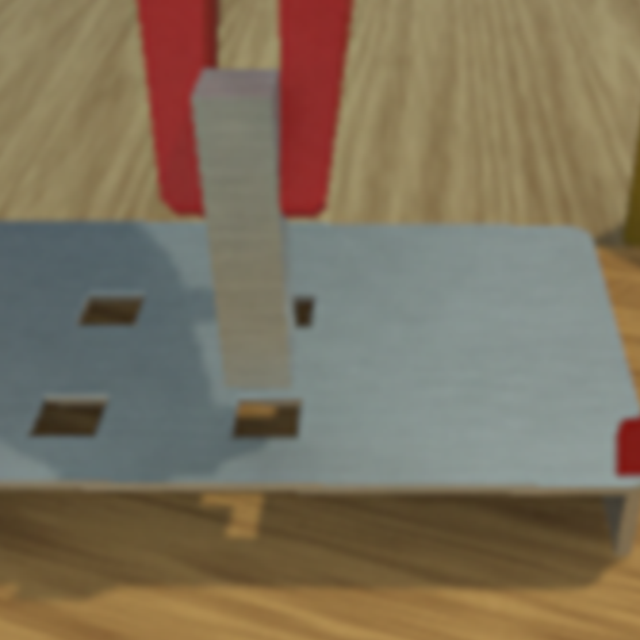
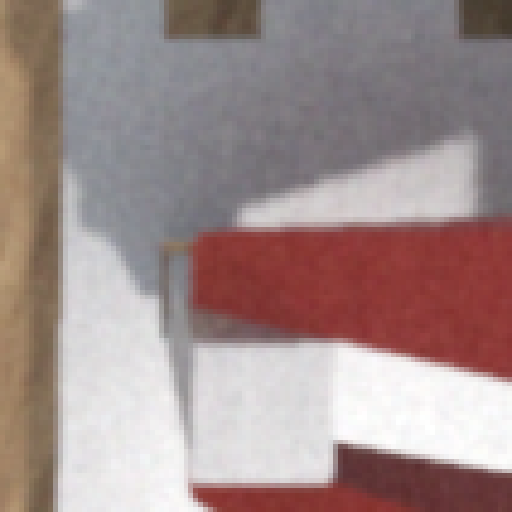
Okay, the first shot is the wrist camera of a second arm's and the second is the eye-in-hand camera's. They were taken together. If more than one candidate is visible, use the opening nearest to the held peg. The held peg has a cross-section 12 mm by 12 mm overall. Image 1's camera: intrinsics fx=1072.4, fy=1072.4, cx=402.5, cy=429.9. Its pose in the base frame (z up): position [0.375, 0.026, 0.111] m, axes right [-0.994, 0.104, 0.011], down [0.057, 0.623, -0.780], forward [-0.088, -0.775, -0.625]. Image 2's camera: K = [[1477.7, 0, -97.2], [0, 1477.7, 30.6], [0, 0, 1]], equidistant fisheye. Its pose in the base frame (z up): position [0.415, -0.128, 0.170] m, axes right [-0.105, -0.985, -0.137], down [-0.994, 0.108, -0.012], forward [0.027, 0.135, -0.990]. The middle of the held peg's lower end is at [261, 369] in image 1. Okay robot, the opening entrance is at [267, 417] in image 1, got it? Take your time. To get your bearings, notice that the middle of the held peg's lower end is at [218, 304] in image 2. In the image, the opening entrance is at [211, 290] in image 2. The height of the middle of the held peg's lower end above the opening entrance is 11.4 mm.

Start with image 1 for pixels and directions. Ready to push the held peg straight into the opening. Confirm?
Yes. It's lined up and straight, so push it straight in.

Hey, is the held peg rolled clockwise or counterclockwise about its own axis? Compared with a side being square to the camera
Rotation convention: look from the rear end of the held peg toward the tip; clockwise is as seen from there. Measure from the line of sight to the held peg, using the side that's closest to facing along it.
clockwise
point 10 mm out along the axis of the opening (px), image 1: [263, 375]
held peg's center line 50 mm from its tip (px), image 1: [238, 108]
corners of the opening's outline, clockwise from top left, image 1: [238, 397], [302, 398], [297, 438], [230, 437]
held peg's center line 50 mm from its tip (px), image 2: [259, 402]
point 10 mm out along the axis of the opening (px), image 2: [217, 304]
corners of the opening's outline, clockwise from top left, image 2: [162, 241], [262, 241], [259, 339], [161, 339]
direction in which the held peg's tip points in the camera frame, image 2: [0.14, 0.01, 0.99]
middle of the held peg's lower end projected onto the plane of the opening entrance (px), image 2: [211, 288]
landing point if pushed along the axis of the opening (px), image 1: [265, 417]
